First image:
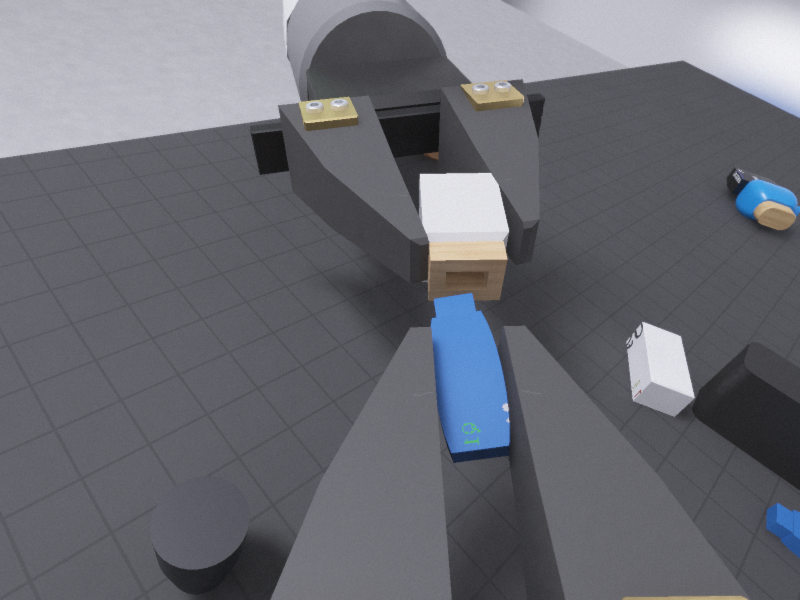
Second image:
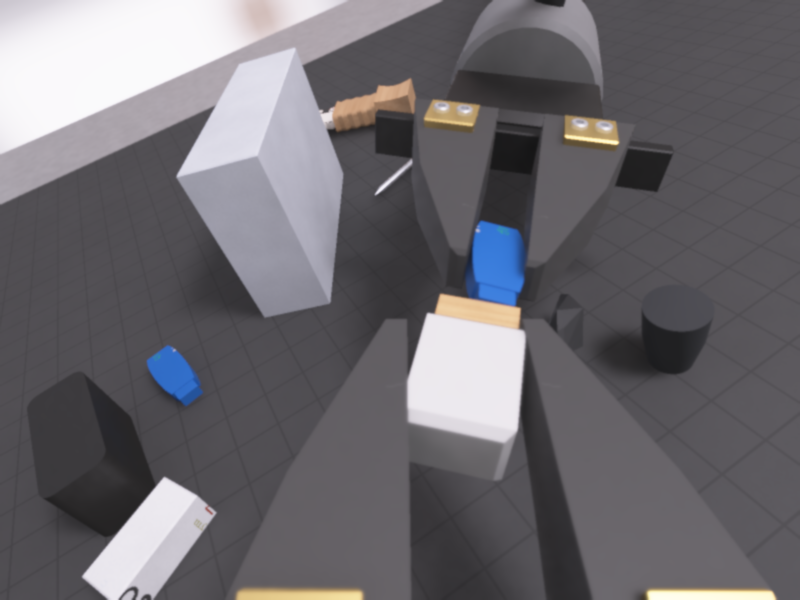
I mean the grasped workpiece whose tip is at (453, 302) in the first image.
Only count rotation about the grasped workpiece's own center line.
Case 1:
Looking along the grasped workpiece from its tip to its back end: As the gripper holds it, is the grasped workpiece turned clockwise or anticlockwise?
Clockwise

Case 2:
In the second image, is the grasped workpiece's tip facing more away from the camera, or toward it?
Toward
